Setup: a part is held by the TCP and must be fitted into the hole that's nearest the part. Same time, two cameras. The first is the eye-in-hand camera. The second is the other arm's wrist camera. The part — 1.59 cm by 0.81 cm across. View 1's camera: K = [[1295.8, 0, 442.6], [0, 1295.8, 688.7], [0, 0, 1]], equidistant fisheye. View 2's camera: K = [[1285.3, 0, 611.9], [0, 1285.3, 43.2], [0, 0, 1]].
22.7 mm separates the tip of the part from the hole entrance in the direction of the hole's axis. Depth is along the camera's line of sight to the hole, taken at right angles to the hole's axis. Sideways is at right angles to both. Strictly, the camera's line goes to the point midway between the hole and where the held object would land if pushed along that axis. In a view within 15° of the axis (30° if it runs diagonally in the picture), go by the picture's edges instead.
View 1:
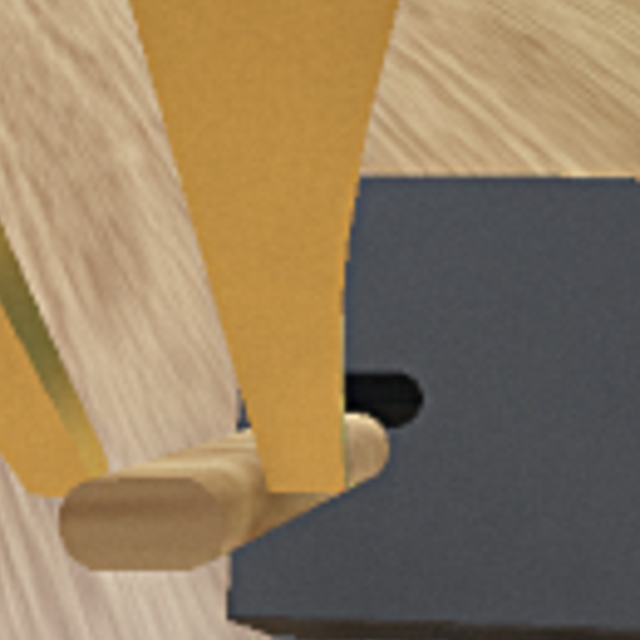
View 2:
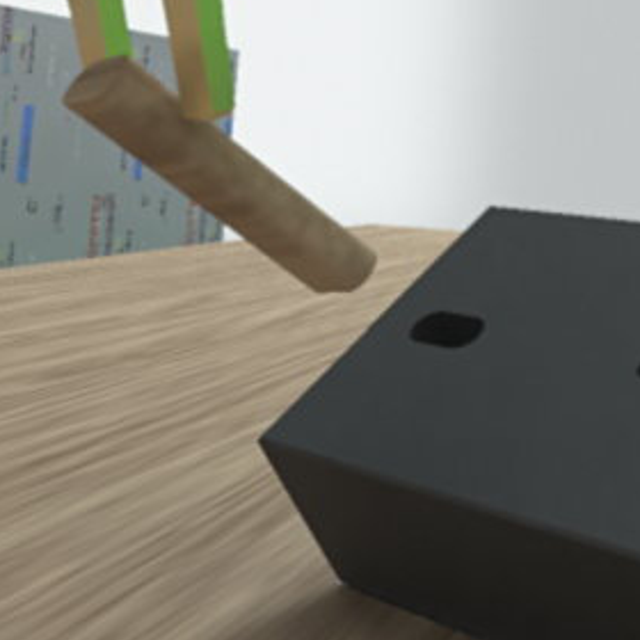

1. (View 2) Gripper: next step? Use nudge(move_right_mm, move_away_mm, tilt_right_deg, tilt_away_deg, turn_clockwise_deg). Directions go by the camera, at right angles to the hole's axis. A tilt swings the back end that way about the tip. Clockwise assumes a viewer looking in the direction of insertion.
nudge(10.9, 5.4, 21, 4, 2)
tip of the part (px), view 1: [325, 448]
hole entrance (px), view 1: [365, 399]
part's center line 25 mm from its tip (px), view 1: [251, 478]
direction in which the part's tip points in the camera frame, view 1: [0.22, -0.30, 0.93]
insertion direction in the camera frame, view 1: [0.08, 0.03, 1.00]
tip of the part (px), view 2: [344, 271]
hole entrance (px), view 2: [446, 329]
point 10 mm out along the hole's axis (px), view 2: [425, 285]
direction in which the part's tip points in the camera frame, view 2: [0.59, 0.63, 0.51]
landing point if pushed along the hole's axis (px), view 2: [397, 375]
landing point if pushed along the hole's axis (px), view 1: [352, 483]
